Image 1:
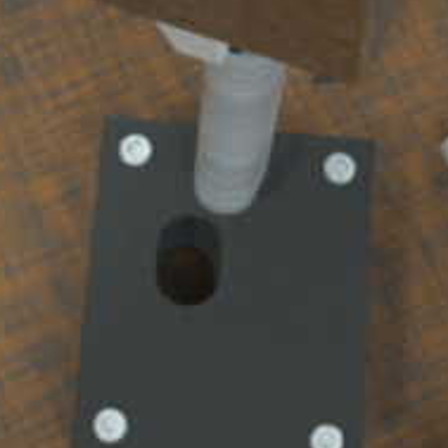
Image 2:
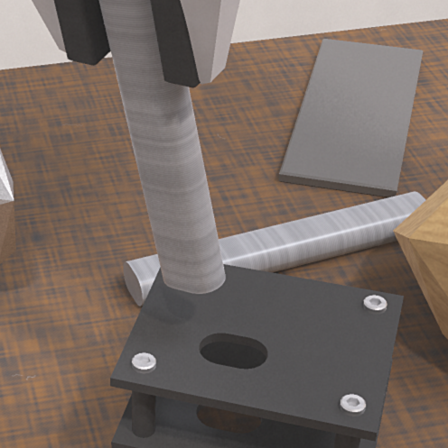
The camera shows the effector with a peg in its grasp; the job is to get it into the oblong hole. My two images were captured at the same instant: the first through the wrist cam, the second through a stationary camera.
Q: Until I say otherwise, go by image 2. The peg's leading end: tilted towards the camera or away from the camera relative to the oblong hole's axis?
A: towards

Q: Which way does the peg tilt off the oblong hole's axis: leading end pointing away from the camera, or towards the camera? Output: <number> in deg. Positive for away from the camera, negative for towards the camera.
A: -1.7

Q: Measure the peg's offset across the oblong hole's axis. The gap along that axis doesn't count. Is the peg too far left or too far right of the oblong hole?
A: left

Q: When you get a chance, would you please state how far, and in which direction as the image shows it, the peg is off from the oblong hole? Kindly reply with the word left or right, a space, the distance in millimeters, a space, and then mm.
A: left 8.8 mm

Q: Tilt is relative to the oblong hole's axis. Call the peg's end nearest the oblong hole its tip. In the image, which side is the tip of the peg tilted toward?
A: Right

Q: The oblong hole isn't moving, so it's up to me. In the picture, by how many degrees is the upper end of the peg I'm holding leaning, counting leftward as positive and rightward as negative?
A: 11.4°

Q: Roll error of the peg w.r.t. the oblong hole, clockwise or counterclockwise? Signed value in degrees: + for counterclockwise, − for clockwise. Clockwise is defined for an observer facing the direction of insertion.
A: -18.3

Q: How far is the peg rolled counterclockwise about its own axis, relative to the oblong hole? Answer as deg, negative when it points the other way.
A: -18.3

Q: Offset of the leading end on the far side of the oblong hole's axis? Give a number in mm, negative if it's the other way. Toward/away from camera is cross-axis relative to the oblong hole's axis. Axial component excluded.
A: 6.8

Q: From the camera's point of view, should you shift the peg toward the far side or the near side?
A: The near side
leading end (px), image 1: (231, 173)
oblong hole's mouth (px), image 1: (188, 259)
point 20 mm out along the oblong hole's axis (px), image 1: (194, 224)
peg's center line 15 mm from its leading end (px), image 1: (239, 118)
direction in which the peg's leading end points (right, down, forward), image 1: [-0.10, 0.46, 0.88]
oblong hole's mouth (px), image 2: (233, 350)
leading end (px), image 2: (194, 277)
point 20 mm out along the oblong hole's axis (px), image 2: (238, 274)
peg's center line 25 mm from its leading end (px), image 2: (172, 175)
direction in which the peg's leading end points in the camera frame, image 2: [0.21, 0.80, 0.56]
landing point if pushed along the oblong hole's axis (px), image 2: (192, 326)
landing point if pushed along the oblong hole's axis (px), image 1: (225, 200)

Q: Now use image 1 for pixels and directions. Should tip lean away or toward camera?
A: away

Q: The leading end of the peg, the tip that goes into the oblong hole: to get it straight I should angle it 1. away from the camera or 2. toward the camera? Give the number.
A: 1

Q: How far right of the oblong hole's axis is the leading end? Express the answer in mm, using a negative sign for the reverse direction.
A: 3.7

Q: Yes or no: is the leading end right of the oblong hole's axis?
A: yes
